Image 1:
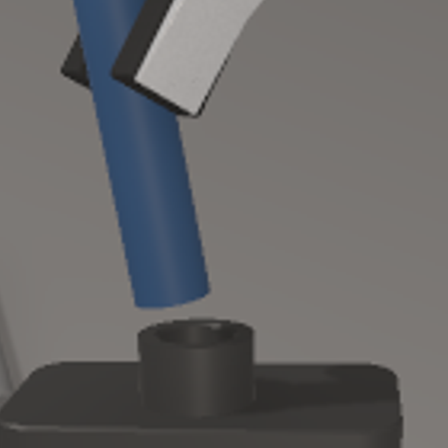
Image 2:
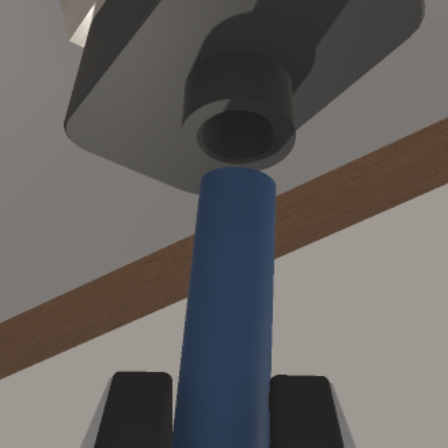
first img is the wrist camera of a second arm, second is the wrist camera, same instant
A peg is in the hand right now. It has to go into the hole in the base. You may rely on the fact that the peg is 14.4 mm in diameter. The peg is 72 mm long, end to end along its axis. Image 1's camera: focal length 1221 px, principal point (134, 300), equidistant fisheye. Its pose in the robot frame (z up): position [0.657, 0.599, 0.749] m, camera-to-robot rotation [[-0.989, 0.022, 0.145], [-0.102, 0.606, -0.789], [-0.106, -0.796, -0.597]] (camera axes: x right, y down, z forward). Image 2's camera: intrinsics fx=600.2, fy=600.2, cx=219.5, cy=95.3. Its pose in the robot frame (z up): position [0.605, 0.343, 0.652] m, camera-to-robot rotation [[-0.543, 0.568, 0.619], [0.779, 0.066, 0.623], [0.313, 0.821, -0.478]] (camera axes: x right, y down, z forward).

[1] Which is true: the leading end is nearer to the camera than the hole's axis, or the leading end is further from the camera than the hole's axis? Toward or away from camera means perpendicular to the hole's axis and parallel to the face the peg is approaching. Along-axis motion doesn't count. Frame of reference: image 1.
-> Nearer

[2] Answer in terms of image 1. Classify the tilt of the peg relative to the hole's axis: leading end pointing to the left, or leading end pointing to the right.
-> Right

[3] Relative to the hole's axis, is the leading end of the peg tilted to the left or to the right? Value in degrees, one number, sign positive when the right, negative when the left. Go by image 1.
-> 9

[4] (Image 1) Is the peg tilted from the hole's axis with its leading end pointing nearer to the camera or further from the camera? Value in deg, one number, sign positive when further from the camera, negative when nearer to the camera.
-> 1
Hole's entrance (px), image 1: (196, 333)
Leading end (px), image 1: (172, 297)
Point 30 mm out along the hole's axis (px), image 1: (191, 176)
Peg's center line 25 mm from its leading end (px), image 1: (146, 166)
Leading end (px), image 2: (238, 185)
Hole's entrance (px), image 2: (238, 138)
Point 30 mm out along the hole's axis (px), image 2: (238, 283)
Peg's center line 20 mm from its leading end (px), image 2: (230, 290)
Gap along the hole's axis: 7.7 mm
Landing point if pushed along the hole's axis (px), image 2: (238, 154)
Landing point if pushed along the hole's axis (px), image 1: (174, 336)
